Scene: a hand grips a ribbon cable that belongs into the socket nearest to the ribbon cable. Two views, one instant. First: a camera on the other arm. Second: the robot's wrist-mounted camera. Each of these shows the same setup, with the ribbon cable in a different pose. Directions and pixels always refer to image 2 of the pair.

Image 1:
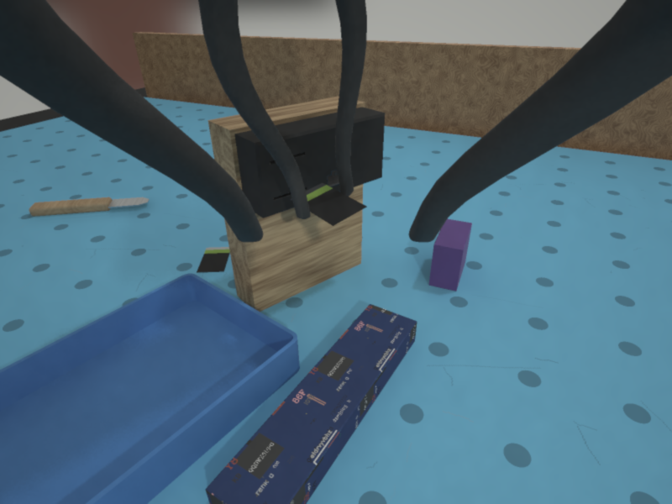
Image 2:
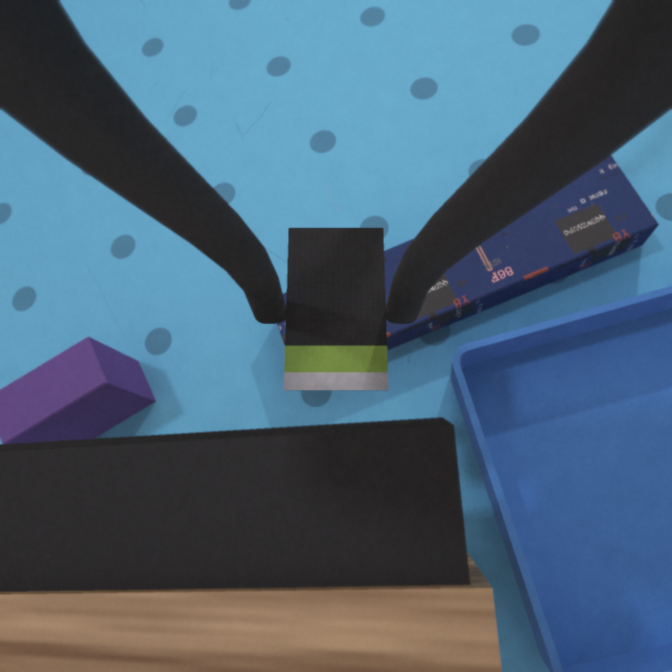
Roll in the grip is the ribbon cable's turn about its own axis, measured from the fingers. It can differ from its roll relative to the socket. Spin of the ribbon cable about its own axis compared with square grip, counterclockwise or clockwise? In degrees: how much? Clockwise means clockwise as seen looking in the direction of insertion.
0 degrees
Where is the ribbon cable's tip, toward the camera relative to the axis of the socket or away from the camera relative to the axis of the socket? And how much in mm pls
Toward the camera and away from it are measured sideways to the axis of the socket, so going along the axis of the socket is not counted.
toward, 3.9 mm
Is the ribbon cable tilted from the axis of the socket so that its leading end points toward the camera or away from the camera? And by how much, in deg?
0 degrees
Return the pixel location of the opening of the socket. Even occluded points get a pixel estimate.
[357, 445]
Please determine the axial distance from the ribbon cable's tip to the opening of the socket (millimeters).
11.5 mm

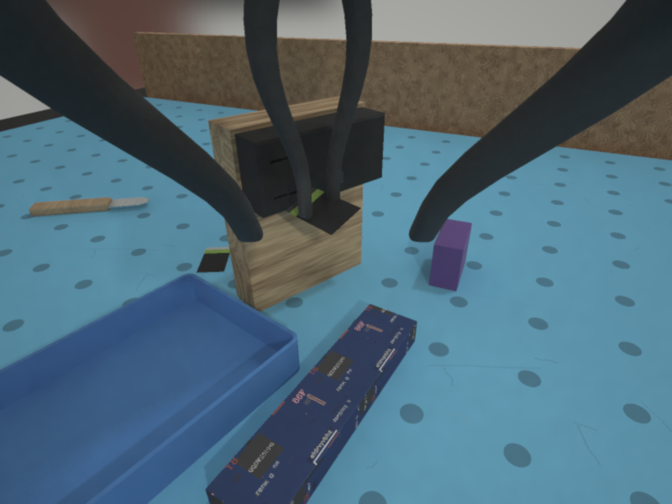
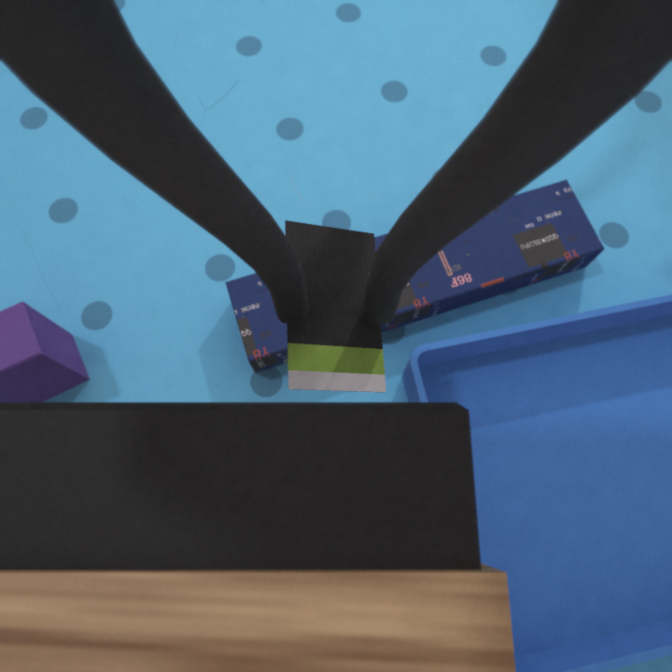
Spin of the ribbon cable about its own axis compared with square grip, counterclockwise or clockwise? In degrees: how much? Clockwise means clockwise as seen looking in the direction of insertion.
counterclockwise, 21 degrees
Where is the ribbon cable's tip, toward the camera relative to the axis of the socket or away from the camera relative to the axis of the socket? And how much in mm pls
away, 0.4 mm
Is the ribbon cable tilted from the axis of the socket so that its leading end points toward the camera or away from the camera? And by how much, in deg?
away, 1 degree
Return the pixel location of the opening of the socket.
[339, 431]
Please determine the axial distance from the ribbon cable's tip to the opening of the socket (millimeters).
8.9 mm
